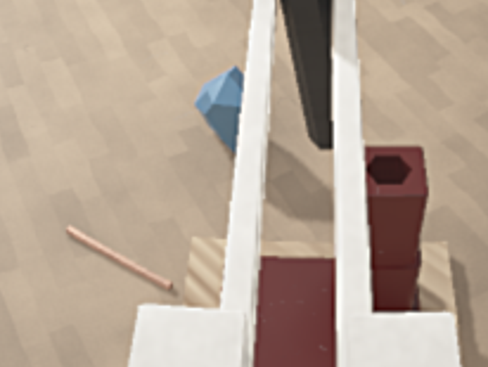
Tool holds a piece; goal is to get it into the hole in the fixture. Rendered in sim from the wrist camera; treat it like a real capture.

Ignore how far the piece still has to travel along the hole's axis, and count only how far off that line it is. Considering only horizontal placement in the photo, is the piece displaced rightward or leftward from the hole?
It's displaced leftward.
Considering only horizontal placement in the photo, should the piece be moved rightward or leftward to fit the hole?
It should be moved rightward.
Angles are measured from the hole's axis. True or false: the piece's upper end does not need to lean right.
false
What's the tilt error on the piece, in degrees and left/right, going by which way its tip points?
10° right
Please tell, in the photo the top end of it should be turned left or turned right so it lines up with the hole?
right
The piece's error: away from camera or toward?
Toward the camera.
